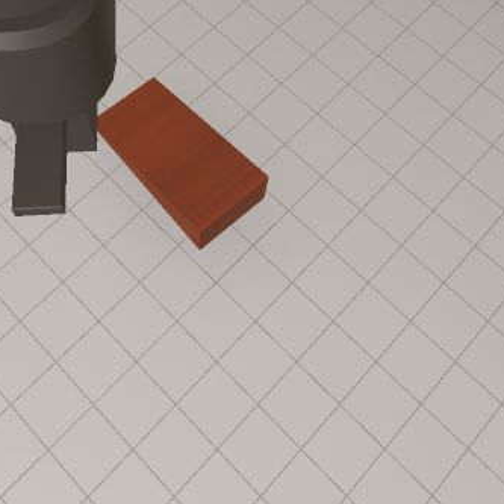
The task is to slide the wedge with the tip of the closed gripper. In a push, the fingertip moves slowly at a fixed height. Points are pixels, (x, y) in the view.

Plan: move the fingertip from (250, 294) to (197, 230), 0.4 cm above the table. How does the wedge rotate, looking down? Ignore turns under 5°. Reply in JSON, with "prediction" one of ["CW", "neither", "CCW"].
{"prediction": "CW"}

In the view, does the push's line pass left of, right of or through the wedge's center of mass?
Left of it

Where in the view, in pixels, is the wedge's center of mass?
(190, 169)
